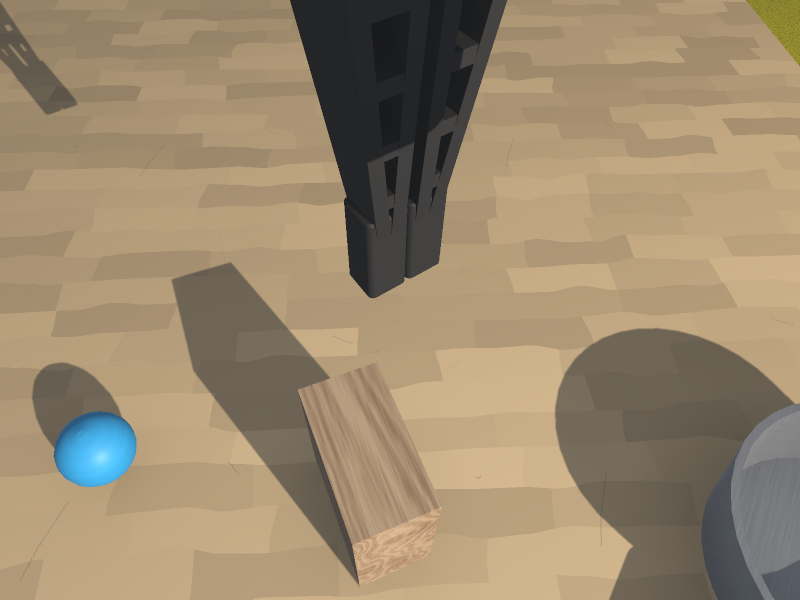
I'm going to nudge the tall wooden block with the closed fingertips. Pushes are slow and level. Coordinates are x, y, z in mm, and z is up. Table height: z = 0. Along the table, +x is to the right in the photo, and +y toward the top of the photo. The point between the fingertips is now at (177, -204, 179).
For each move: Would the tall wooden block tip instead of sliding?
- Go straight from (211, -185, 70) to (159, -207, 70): Yes
